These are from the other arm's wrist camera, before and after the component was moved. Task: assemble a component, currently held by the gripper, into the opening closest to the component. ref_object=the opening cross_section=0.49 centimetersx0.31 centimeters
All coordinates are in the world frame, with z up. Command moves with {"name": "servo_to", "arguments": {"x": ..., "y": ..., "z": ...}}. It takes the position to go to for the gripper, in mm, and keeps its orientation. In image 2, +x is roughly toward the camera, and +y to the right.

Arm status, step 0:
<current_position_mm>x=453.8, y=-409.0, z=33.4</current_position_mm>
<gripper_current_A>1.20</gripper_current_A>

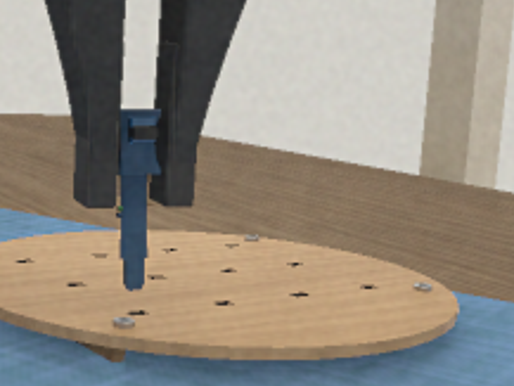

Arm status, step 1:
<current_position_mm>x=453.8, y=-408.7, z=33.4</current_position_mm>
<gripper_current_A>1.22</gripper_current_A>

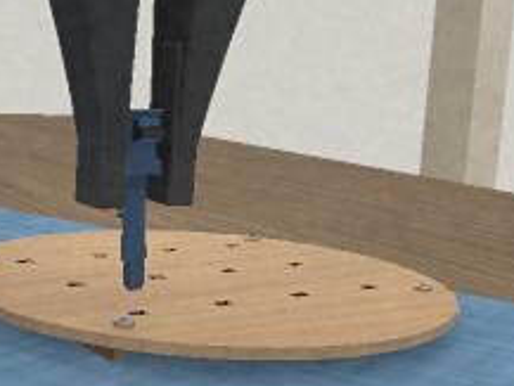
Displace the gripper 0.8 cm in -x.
{"name": "servo_to", "arguments": {"x": 445.8, "y": -408.7, "z": 33.4}}

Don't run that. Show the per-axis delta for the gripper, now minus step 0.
x=0.0, y=0.3, z=0.0

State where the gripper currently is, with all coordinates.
x=453.8, y=-408.7, z=33.4
